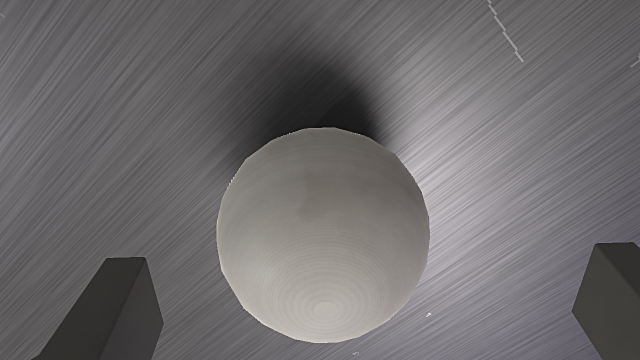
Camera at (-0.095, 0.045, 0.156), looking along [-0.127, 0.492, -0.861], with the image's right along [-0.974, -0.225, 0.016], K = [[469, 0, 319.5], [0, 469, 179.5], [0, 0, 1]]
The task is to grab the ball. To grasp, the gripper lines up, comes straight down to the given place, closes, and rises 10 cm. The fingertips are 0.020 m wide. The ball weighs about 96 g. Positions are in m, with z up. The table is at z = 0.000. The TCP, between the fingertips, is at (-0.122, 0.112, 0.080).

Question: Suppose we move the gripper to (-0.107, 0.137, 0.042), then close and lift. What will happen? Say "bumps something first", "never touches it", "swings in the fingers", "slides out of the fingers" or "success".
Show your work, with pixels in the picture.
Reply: Open fingertips: (135, 256) and (436, 247)
Their height above the table: 0.042 m
Way in: clear.
The fingers overlap it by 0.025 m from their tips.
Width at the pads: 0.064 m
Once gripped, the pads press on it about 10° from head-on.
Weight: about 96 g
Center of mass: (323, 232), 0.001 m horizontally from the middle of where it's gripped
The pads can hold that.
Answer: success
